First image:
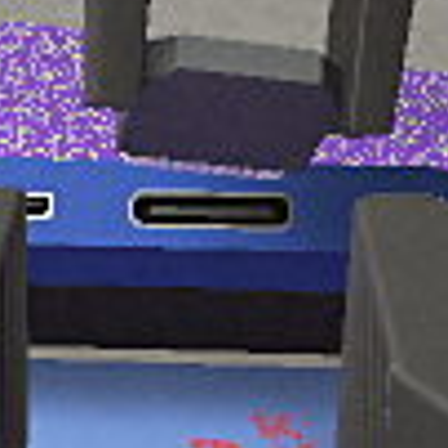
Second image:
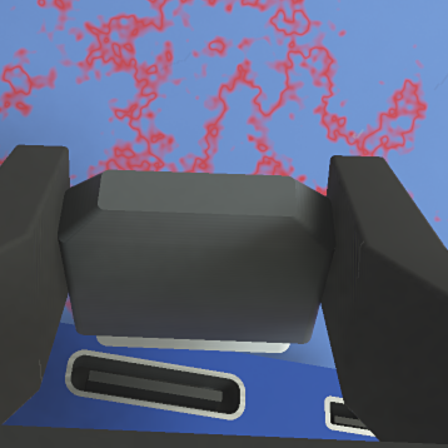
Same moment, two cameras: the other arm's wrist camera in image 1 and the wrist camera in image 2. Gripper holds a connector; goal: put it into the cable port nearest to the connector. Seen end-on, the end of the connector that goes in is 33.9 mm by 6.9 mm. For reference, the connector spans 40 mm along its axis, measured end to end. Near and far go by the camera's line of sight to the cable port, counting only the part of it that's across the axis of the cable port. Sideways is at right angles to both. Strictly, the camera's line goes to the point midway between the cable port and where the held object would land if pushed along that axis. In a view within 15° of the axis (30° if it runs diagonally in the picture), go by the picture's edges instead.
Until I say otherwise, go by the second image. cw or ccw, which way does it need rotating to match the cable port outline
cw
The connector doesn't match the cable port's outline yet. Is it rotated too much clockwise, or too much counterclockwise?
It's rotated too much counterclockwise.
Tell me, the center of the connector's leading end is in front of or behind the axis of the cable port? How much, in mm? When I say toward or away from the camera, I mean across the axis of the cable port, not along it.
Behind, 2 mm
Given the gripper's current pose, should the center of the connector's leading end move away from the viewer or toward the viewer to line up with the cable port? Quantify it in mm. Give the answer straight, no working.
Toward, 2 mm
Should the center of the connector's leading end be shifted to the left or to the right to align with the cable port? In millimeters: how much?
Left, 1 mm
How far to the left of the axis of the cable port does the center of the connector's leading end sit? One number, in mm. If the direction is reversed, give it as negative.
-1
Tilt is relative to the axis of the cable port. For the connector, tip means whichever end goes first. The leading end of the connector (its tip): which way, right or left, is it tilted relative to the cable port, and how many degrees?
Right, 13°
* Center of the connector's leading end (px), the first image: [203, 157]
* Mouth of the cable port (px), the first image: [211, 210]
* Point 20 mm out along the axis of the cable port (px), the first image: [211, 161]
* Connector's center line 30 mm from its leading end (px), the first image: [237, 85]
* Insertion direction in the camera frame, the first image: [0.04, 0.51, 0.86]
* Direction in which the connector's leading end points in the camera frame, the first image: [-0.18, 0.44, 0.88]
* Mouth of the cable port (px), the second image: [157, 384]
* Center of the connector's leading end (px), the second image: [192, 332]
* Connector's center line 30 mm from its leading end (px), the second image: [196, 232]
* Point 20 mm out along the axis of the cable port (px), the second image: [179, 345]
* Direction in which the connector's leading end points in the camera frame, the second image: [0.00, 0.66, 0.75]
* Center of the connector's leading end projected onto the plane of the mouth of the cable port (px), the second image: [165, 379]
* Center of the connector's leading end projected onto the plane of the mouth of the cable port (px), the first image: [203, 215]
